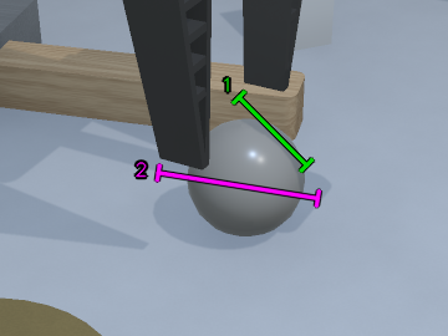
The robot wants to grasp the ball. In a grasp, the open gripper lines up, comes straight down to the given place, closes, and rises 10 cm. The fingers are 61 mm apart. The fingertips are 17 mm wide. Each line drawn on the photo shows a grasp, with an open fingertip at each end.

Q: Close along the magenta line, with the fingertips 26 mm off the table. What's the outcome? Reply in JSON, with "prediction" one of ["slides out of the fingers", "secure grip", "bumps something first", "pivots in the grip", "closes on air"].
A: {"prediction": "secure grip"}
